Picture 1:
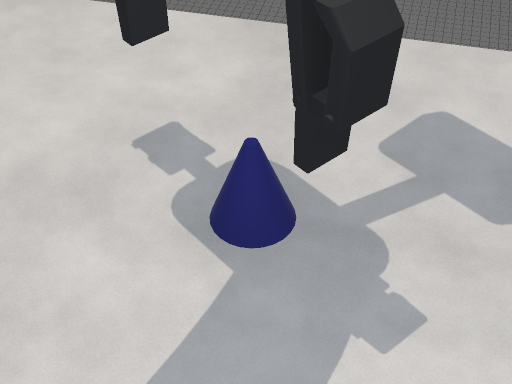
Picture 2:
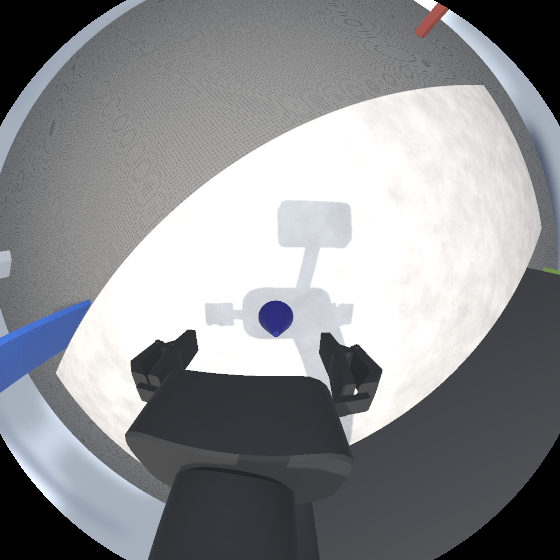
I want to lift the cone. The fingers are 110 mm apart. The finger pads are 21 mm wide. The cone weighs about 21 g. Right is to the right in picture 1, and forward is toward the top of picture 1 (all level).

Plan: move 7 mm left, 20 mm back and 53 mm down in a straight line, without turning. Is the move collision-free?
Yes
